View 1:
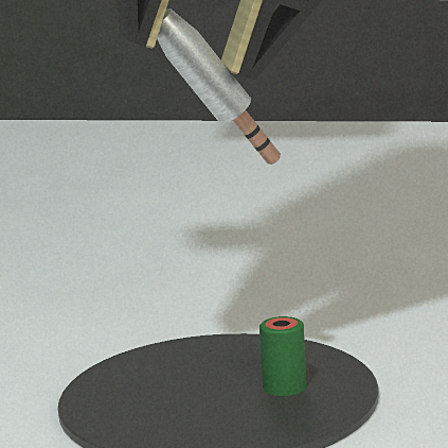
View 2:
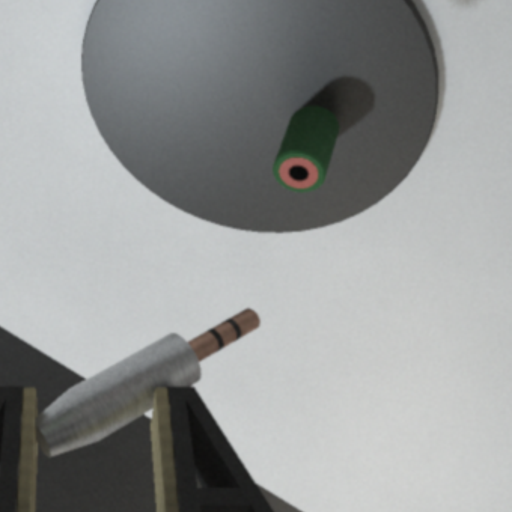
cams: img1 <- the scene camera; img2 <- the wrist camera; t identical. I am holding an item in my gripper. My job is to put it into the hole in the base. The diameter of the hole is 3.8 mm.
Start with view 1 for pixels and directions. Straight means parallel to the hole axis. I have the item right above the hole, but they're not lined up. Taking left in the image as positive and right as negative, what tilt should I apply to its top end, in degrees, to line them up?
-33°

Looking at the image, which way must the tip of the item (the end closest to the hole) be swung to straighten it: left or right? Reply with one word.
left

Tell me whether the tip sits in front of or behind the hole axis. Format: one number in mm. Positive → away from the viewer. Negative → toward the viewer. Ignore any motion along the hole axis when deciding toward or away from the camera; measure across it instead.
+0.1

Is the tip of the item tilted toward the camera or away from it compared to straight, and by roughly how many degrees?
Away from the camera, 10°

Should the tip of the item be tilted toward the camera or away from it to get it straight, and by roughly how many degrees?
Toward the camera, 10°
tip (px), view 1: [275, 160]
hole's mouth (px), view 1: [281, 323]
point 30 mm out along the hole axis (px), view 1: [274, 191]
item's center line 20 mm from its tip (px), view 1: [217, 88]
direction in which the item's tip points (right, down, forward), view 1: [0.56, 0.67, 0.48]
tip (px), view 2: [254, 316]
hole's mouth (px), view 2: [298, 173]
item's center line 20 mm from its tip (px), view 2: [150, 376]
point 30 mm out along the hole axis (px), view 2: [261, 286]
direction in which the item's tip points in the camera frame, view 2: [0.84, -0.41, 0.37]
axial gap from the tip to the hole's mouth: 36.6 mm
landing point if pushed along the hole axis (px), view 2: [301, 173]
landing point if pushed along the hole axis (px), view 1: [283, 323]

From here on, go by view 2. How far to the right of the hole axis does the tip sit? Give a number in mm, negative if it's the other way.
+0.5
